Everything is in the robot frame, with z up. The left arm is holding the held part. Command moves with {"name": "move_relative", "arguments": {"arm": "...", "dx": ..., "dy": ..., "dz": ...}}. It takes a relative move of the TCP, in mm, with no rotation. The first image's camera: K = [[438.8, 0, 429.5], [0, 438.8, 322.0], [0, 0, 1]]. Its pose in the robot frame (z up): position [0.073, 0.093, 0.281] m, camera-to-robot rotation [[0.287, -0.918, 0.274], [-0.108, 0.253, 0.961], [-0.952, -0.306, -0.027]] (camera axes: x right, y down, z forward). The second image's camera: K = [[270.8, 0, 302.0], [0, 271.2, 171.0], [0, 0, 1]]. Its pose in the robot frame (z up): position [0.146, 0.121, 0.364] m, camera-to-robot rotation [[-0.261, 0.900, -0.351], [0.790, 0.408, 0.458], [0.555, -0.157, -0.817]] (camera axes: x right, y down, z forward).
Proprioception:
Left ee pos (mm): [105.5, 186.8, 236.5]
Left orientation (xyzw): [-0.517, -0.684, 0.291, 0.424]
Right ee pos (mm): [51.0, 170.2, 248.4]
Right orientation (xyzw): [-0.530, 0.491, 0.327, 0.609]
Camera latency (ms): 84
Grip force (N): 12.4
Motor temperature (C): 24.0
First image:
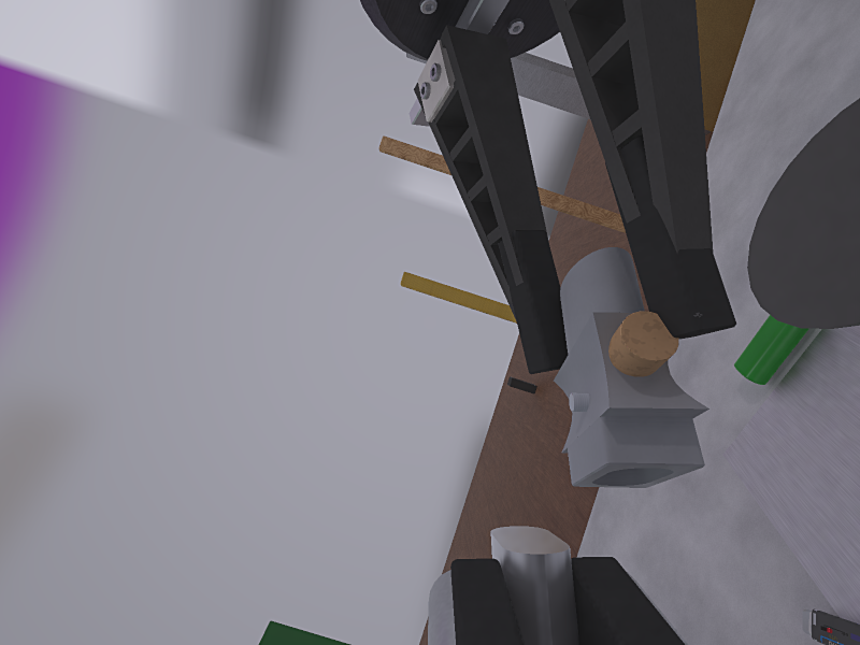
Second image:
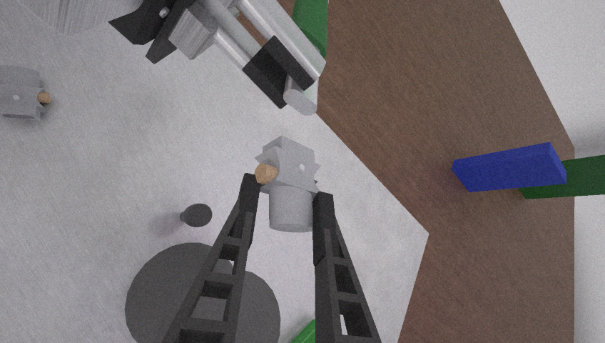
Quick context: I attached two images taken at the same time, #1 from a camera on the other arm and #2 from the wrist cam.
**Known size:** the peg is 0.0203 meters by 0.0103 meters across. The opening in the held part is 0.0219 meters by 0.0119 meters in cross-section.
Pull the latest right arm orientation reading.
[-0.530, 0.491, 0.327, 0.609]
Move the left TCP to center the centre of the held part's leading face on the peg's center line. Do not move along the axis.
{"name": "move_relative", "arguments": {"arm": "left", "dx": -8.3, "dy": -12.2, "dz": 25.0}}
